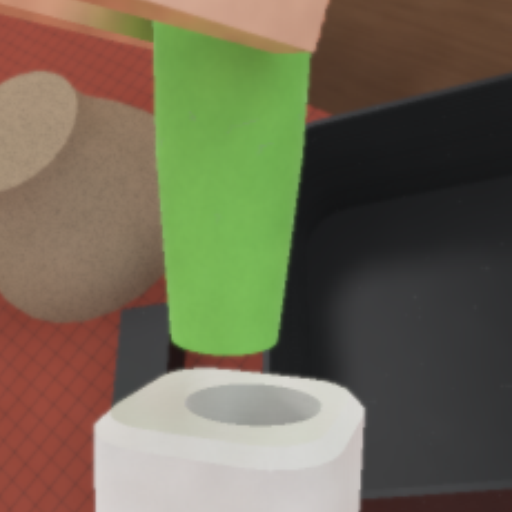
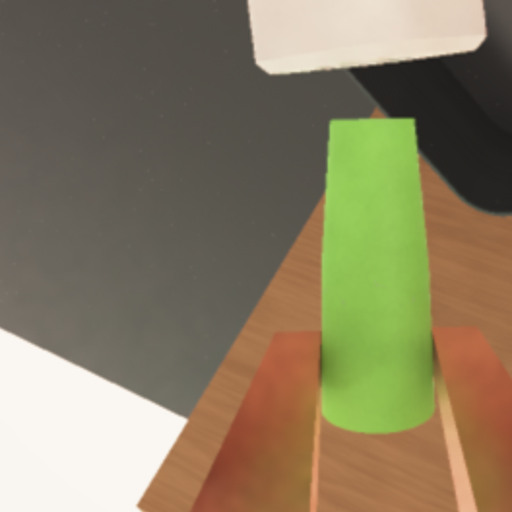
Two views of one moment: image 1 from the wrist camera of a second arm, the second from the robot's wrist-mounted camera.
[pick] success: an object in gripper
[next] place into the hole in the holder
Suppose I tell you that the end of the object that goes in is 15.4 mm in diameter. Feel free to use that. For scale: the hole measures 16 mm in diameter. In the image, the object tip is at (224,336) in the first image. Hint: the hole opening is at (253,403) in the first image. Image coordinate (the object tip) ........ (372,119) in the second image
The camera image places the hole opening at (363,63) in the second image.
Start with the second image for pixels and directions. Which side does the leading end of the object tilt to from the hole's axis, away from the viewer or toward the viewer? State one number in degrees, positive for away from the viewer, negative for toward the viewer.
+2.5
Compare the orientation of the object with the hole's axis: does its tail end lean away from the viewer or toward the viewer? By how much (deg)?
2.5° toward
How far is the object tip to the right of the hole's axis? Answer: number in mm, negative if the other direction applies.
0
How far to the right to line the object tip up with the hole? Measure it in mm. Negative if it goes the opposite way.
0
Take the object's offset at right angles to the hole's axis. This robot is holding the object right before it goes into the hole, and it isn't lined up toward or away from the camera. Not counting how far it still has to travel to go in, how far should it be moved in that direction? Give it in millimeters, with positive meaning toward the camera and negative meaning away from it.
-4 mm
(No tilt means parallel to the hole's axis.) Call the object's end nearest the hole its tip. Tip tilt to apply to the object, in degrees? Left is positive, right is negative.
+5.6°
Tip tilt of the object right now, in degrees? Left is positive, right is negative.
-5.6°
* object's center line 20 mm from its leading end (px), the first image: (228,156)
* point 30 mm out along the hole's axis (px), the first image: (259,139)
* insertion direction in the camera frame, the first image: [-0.01, 0.98, 0.19]
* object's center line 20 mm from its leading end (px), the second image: (375,259)
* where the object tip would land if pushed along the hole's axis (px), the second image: (365,62)
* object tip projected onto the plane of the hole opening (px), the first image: (222,406)
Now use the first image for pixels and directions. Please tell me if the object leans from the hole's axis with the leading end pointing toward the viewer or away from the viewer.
away
